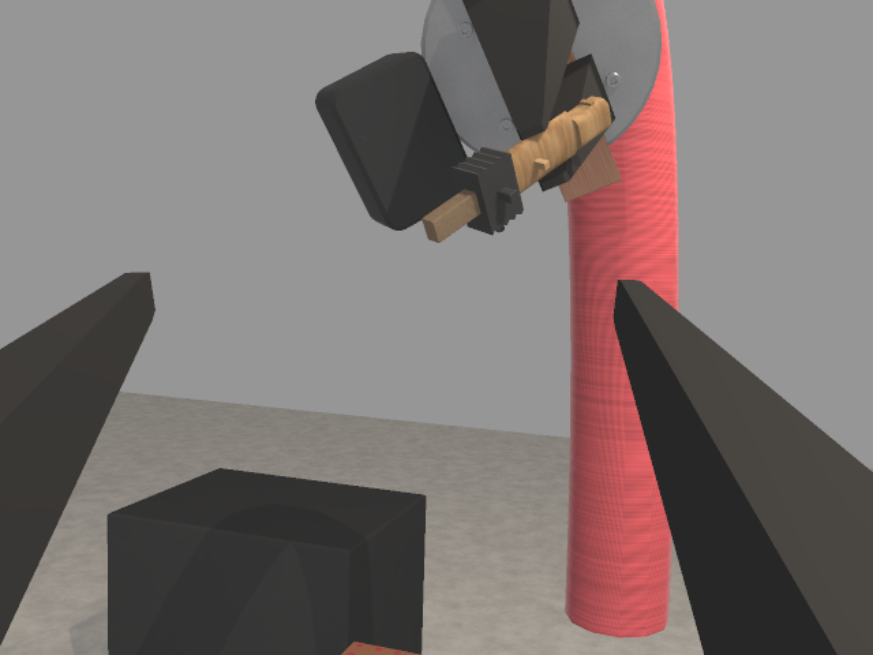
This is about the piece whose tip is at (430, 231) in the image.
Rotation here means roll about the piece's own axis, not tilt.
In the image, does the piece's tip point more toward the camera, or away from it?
Toward
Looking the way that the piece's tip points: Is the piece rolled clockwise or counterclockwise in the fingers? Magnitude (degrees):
Counterclockwise, 15°
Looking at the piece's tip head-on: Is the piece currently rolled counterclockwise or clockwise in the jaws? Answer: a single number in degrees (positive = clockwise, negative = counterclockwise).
15
